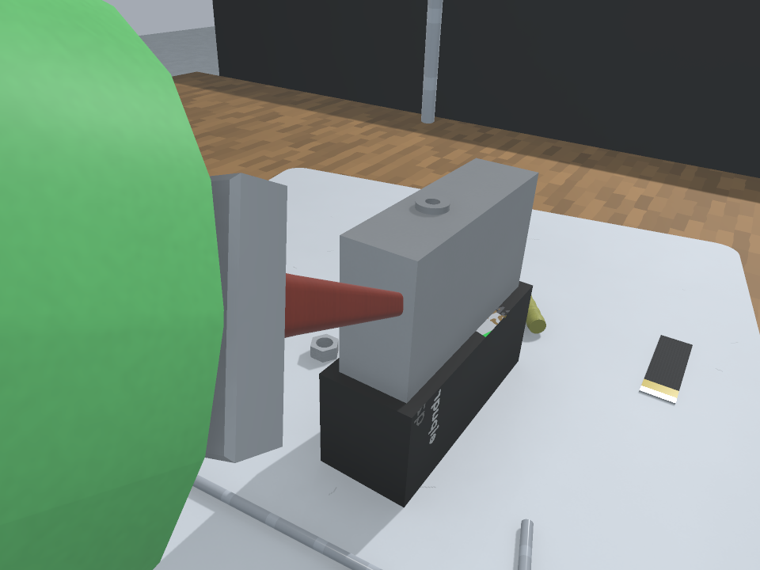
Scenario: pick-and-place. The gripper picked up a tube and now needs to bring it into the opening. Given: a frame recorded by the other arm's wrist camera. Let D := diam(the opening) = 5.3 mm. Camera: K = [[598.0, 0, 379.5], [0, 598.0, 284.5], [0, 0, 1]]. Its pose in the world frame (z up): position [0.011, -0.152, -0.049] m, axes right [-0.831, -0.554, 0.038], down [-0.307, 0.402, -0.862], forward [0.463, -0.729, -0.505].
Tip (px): (427, 120)
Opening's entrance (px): (432, 201)
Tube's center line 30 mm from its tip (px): (433, 22)
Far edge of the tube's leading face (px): (427, 118)
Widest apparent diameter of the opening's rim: 15 px
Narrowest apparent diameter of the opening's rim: 6 px
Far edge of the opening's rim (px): (432, 198)
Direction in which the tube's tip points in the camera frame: [-0.01, 0.77, 0.63]
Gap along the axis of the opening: 27.8 mm
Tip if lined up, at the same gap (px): (439, 121)
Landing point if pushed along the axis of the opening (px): (421, 201)
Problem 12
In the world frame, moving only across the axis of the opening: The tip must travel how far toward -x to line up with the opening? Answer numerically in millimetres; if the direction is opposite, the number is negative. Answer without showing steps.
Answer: +3.2
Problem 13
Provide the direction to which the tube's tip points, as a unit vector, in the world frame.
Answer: [0.06, -0.14, -0.99]
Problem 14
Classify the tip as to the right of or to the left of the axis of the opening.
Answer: Left
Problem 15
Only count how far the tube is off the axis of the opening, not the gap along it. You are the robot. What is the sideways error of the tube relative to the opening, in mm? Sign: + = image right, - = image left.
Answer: -3.9 mm
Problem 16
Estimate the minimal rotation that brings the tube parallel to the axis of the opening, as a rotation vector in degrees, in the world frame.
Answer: [8, 4, 0]
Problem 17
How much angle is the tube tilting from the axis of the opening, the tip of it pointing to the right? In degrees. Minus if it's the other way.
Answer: +1
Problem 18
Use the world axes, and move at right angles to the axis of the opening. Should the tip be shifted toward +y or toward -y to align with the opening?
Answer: -y
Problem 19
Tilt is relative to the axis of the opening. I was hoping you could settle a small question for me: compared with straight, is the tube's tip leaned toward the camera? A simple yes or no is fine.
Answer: No
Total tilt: 9°
